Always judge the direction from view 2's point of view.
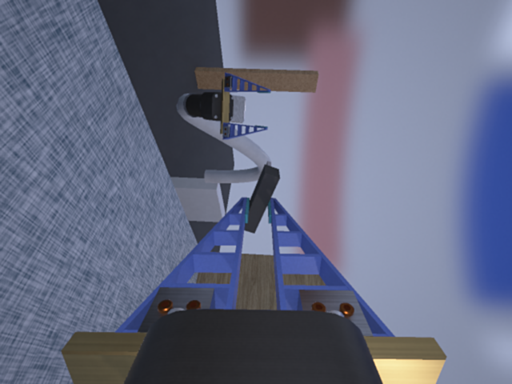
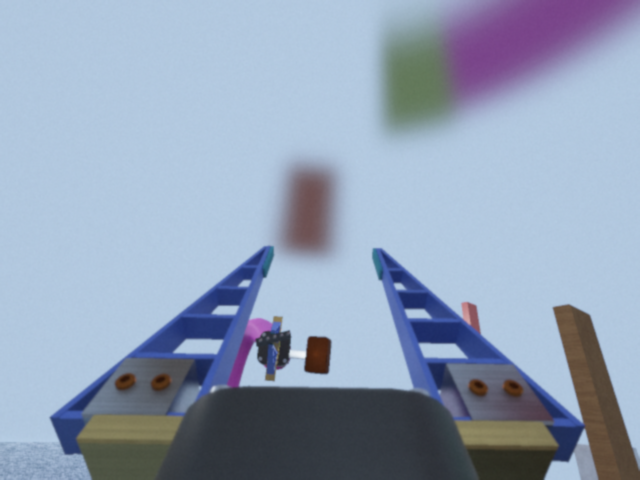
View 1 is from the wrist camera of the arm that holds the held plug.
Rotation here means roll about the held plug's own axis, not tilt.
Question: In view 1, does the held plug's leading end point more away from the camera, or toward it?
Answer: Away
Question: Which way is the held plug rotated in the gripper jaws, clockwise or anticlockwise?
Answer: Anticlockwise
